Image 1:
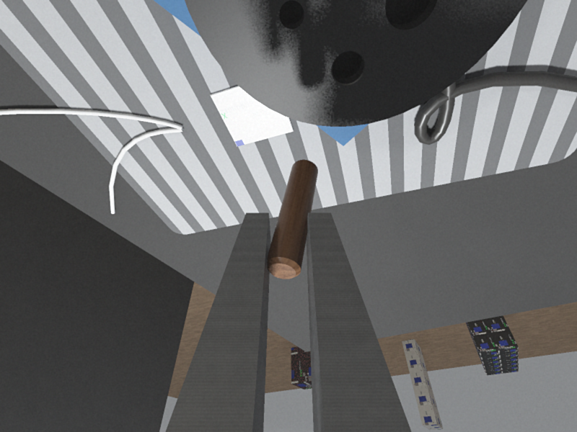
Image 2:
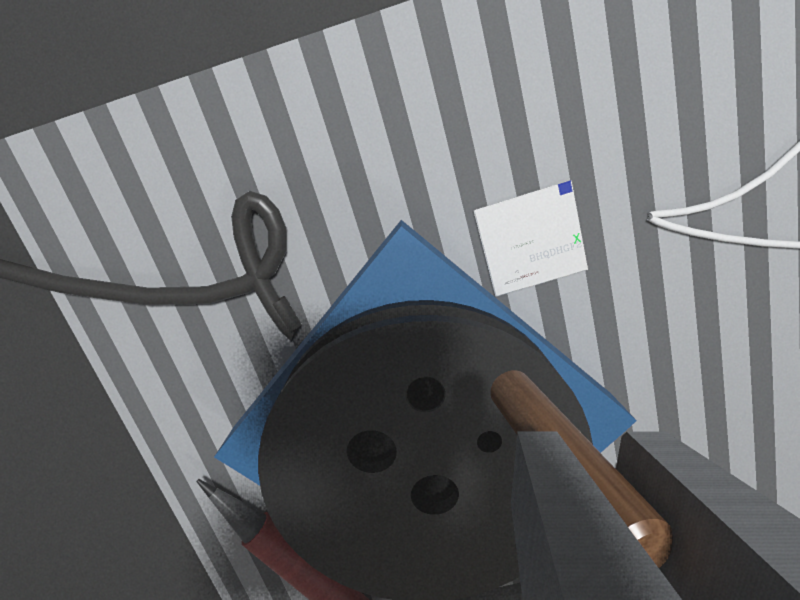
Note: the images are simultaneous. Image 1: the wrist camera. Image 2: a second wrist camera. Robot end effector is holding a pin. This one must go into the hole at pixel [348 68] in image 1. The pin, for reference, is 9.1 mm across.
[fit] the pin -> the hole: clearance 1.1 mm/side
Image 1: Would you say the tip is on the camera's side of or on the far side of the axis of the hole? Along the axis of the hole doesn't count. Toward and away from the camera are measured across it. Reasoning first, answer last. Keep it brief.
Image 1: tip at (305, 168), hole at (348, 68)
Image 2: tip at (508, 386), hole at (425, 394)
Let g be the gap along the axis, d the offset away from image 1's camera, and s the offset to the right in image 1
s ≈ -20.1 mm
In image 1 it looks 23.7 mm out along the axis: 0.41 g + 0.89 d + 0.18 s = 23.7
In image 2 it looks 0.2 mm out along the axis: 0.5 g - 0.86 d + 0.1 s = 0.2
Solving: g = 31.9 mm, d = 16.0 mm
Answer: Far side
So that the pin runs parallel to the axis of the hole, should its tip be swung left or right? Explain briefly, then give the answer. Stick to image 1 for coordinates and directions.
Tip at (305, 168)
30 mm back along its center line: (290, 235)
If it were straight, that would be at (309, 238)
The difference has a component of 17.8 px left
At about 3.59 px/mm, that's 17.8 / 3.59 = 5.0 mm
Its rear end leans asin(5.0 / 30) = 10° that way, so its tip points right
Answer: Left
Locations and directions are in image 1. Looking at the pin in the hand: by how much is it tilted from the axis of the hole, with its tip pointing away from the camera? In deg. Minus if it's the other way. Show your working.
Tip at (305, 168)
30 mm back along its center line: (290, 235)
If it were straight, that would be at (309, 238)
The difference has a component of 4.2 px towards the camera
At about 2.29 px/mm, that's 4.2 / 2.29 = 1.8 mm
Its rear end leans asin(1.8 / 30) = 3° that way, so its tip points away from the camera
Answer: +3
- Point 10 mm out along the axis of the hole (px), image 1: (351, 81)
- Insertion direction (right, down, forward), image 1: [0.00, -0.75, 0.67]
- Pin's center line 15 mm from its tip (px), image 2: (542, 427)
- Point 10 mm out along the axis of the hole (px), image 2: (427, 412)
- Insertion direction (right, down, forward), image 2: [0.00, -0.29, 0.96]
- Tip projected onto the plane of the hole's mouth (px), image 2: (481, 332)
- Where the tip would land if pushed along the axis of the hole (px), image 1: (302, 119)
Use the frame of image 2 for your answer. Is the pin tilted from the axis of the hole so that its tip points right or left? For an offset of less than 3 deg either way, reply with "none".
Left
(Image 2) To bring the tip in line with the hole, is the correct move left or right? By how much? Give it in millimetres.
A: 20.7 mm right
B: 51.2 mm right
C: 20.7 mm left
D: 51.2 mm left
C
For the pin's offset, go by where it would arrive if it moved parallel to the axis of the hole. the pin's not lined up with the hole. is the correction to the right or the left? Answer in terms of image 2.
to the left
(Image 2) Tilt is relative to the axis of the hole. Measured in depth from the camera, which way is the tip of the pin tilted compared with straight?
Toward the camera
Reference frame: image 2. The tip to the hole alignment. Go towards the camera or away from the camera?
Away
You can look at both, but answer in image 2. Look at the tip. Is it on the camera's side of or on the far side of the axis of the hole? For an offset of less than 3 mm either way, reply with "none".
Camera's side
